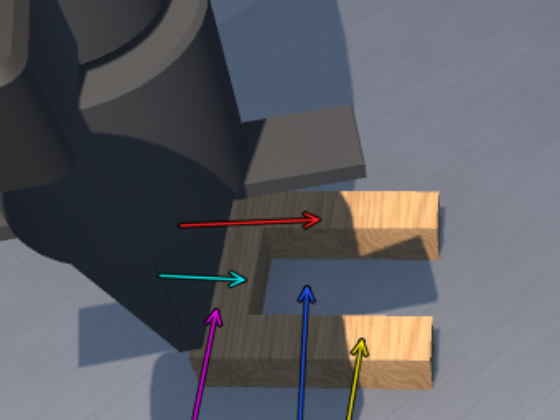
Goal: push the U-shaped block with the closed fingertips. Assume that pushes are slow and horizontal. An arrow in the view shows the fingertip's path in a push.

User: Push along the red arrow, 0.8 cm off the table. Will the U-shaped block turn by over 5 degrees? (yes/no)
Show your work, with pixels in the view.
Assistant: The push goes from [180, 225] to [318, 219].
In the view, it goes mostly right.
The center of mass is at [306, 285].
The push's line passes above the center of mass.
Pushing right, above the center of mass, turns it clockwise.
Answer: yes
